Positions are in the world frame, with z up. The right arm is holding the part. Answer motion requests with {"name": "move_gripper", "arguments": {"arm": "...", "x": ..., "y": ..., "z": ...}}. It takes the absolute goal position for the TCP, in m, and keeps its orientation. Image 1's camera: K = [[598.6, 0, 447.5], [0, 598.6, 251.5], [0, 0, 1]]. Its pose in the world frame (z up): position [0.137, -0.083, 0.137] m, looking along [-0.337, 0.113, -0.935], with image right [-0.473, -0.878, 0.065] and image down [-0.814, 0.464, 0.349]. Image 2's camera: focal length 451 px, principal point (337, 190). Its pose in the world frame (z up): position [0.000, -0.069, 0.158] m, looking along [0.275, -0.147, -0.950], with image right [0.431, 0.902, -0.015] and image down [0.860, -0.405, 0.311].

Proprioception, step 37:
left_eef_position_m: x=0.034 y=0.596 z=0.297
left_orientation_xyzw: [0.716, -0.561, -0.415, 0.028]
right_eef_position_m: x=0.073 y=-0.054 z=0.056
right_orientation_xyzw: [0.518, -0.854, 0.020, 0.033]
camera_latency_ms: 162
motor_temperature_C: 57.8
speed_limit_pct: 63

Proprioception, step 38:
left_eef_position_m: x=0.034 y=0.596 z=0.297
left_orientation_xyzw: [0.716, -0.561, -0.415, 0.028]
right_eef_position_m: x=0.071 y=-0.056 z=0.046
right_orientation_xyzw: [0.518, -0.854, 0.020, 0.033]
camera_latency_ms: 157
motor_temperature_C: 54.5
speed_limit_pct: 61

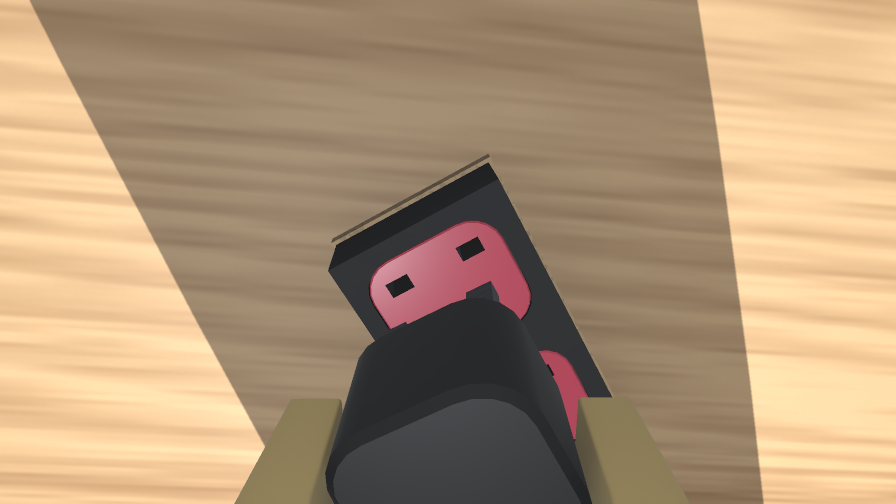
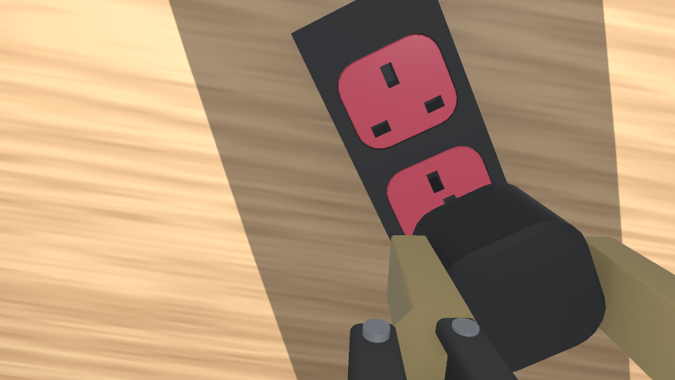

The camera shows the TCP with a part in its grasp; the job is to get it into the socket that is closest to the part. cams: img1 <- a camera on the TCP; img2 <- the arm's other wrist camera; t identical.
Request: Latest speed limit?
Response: 61%
